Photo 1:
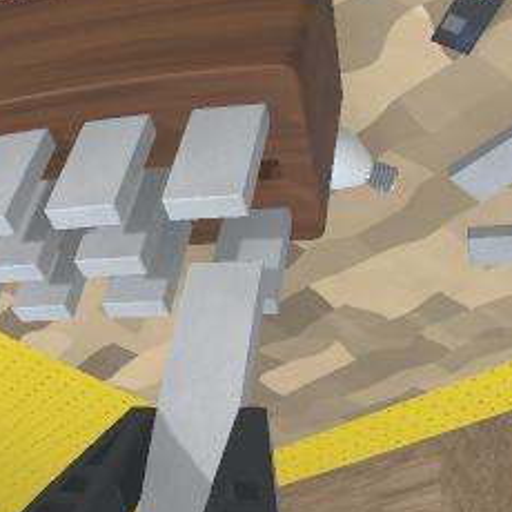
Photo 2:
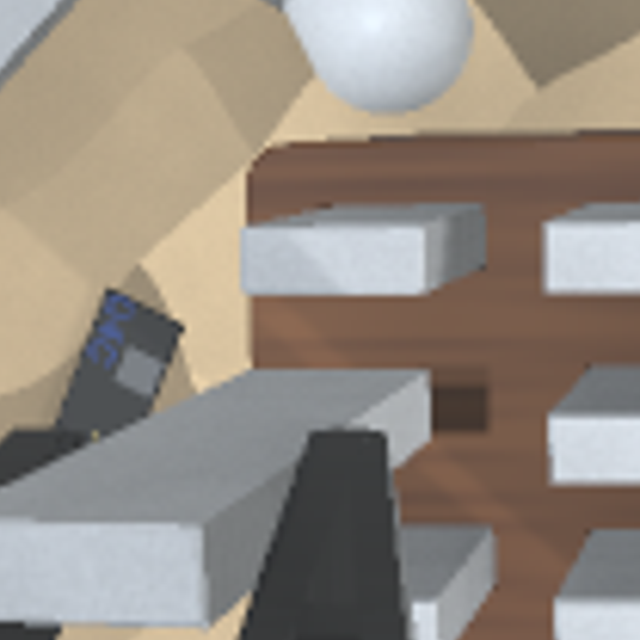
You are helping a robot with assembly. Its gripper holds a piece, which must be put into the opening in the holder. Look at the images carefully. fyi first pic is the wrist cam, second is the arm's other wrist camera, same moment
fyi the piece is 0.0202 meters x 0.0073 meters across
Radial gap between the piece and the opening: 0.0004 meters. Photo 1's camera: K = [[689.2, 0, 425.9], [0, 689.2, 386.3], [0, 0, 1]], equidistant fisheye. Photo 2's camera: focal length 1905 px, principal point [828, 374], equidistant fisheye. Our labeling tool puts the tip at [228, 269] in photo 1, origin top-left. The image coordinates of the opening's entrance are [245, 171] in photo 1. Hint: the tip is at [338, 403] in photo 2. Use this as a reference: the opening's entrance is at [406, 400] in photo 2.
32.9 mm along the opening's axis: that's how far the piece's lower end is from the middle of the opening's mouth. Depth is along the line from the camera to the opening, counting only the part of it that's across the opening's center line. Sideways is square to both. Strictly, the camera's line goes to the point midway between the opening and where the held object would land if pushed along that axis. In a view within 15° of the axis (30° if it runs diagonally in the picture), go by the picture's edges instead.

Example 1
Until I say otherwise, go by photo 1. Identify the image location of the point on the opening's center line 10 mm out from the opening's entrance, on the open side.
[239, 195]
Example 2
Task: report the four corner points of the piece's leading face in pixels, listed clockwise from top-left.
[191, 263], [261, 260], [266, 275], [198, 277]
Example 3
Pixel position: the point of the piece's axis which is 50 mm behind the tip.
[197, 441]
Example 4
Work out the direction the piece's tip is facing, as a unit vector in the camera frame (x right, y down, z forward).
[0.00, -0.87, 0.49]
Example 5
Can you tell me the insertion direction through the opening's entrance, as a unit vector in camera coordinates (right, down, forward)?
[0.00, -0.87, 0.49]
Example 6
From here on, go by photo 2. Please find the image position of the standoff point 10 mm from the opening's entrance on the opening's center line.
[388, 413]
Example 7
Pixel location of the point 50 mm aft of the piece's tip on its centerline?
[188, 497]
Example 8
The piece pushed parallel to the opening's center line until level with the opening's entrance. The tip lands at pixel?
[405, 362]
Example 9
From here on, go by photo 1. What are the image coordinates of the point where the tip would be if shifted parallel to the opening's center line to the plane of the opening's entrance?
[248, 182]
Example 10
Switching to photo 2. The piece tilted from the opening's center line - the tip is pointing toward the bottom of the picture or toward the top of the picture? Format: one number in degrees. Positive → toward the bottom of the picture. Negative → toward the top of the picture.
0
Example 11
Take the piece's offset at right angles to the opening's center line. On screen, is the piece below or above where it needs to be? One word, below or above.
above
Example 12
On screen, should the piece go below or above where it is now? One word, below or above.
below
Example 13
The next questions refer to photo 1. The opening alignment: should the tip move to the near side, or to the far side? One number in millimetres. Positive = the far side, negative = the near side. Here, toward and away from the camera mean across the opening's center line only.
-4
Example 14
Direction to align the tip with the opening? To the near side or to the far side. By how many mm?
Near side, 4 mm
